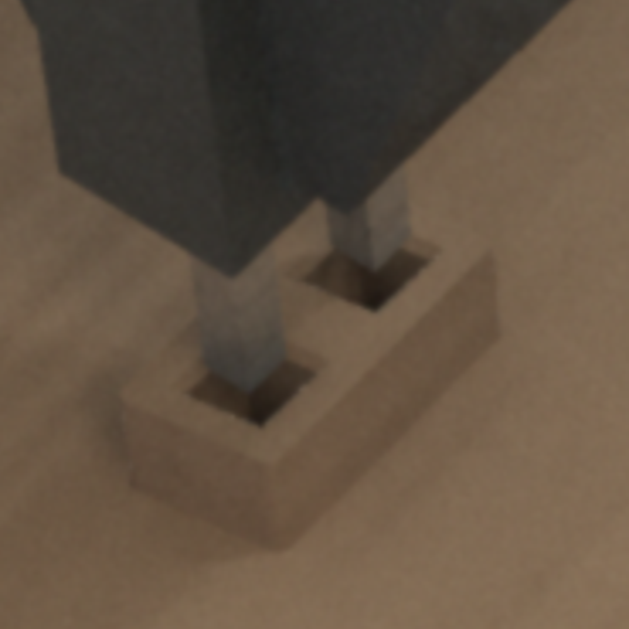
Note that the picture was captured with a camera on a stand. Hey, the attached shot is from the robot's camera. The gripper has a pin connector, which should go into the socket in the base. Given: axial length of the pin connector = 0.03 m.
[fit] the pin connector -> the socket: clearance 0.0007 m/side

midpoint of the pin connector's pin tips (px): [308, 300]
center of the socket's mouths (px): [307, 317]
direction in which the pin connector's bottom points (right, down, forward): [0.01, 0.54, 0.84]
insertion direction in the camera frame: [0.02, 0.66, 0.75]
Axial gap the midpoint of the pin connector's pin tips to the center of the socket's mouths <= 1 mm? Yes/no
yes
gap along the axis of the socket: 0.9 mm
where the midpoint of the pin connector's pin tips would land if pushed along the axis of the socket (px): [310, 315]
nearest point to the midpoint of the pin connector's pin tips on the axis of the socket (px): [306, 302]
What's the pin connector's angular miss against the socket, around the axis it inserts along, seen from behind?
5 degrees clockwise
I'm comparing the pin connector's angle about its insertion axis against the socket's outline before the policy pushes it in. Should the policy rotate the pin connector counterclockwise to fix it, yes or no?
Yes.
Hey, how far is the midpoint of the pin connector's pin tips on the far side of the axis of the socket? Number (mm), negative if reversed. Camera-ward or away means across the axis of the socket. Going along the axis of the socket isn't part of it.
+0.1
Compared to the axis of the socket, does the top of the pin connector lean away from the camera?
no
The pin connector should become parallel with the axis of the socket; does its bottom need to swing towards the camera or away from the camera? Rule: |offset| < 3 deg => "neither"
towards
